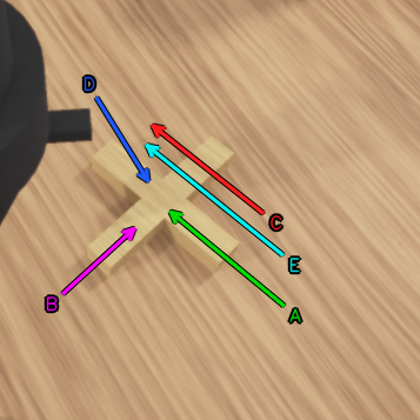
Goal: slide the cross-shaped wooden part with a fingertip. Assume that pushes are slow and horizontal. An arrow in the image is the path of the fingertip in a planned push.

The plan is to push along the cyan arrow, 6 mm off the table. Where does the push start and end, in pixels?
From (282, 254) to (147, 145)

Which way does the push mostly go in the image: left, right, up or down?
left

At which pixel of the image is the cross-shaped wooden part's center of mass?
(162, 204)

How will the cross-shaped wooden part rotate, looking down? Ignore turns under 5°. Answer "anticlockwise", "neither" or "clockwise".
anticlockwise
